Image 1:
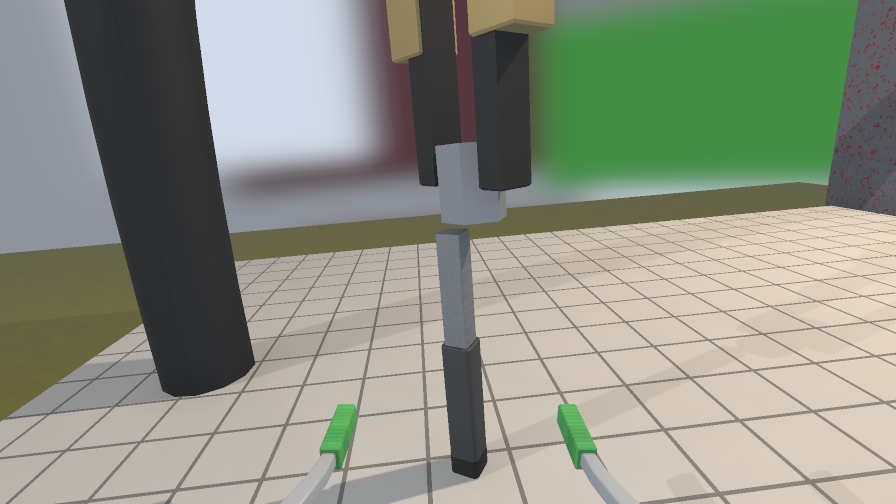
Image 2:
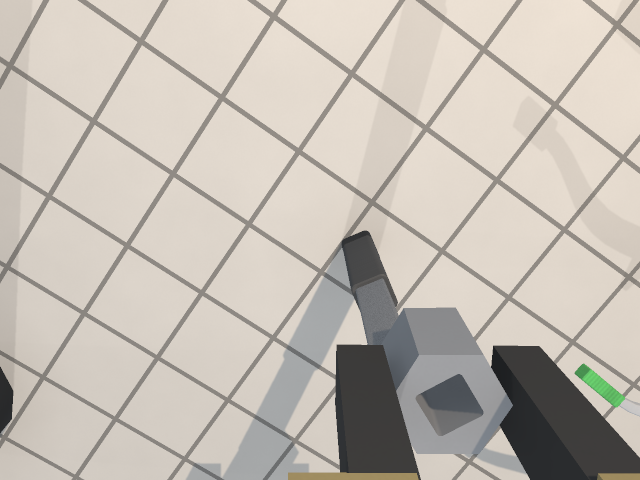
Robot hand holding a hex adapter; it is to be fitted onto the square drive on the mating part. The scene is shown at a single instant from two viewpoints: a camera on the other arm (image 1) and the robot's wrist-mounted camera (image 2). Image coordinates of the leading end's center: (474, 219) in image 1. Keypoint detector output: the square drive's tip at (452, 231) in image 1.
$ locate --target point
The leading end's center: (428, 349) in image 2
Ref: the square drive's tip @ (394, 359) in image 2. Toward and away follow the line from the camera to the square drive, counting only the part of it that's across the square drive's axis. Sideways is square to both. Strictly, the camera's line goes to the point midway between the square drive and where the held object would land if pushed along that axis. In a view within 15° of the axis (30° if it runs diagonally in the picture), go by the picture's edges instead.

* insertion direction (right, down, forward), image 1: [0.08, 0.96, 0.27]
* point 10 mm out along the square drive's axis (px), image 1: (450, 210)
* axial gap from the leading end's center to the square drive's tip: 5.6 mm
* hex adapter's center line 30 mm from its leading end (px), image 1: (470, 154)

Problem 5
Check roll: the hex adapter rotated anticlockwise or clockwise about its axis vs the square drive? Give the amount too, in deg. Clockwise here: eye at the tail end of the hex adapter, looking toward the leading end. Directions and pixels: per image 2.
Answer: anticlockwise, 8°

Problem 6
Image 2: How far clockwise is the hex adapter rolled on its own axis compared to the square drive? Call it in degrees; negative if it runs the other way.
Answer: -8
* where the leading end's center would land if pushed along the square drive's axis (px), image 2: (425, 341)

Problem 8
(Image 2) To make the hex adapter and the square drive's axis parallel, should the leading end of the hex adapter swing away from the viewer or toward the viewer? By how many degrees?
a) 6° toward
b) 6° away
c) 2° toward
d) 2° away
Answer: c

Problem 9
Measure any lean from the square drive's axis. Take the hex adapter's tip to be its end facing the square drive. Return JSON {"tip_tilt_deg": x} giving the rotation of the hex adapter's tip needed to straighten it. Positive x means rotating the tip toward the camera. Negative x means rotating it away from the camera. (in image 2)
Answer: {"tip_tilt_deg": 2}
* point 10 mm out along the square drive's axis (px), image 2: (398, 374)

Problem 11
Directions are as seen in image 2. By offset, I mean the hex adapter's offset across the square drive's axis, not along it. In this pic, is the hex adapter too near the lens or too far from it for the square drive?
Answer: Too near
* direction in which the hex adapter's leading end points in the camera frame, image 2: [0.03, -0.22, 0.97]

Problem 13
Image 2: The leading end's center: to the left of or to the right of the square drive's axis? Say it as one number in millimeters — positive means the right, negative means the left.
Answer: 11.3
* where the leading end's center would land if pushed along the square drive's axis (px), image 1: (475, 231)
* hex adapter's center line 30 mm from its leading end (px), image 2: (446, 396)

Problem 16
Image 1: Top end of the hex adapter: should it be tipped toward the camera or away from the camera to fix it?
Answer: toward

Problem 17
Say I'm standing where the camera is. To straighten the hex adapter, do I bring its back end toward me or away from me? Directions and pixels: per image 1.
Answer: Toward
